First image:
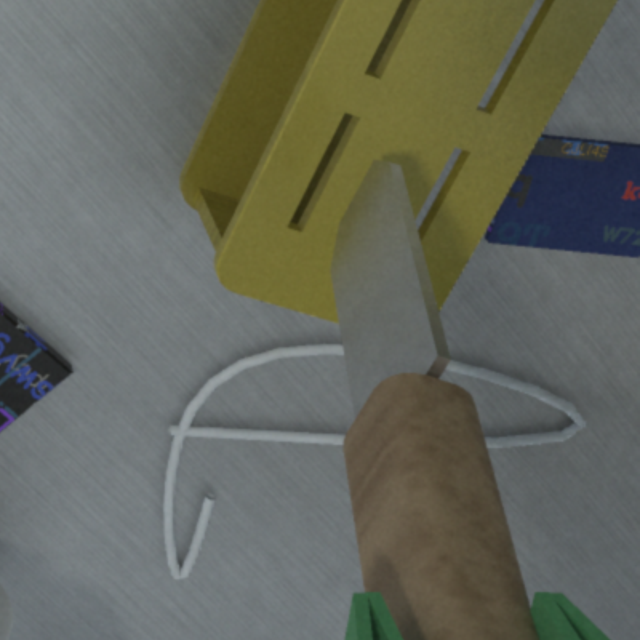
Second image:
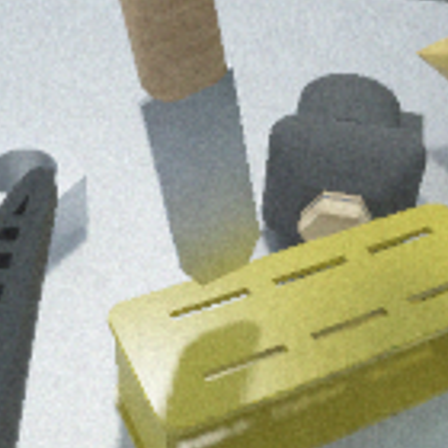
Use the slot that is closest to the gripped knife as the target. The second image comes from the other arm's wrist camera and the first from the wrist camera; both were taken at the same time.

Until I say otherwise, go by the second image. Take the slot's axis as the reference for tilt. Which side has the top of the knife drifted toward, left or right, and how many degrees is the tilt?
Left, 11°
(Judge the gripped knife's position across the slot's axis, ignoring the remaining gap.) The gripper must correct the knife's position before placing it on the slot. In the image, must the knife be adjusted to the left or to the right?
To the left
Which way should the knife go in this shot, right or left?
It should go left.
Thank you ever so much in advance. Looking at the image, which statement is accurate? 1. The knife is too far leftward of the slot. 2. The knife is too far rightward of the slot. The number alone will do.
2
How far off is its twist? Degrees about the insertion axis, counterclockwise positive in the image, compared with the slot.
+3
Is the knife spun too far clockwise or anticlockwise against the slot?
anticlockwise
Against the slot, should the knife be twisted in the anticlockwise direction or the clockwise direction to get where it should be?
clockwise
